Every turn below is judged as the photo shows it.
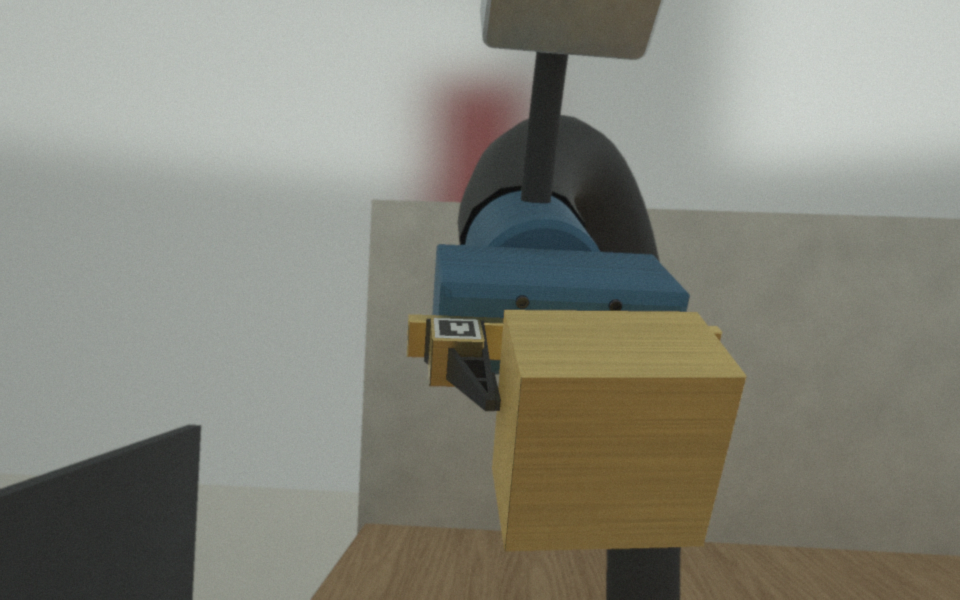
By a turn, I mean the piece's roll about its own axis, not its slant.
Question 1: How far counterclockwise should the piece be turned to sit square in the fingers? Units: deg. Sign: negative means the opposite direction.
-2
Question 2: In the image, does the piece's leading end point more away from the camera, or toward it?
Toward
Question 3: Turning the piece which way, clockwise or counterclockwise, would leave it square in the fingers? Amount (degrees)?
2° clockwise
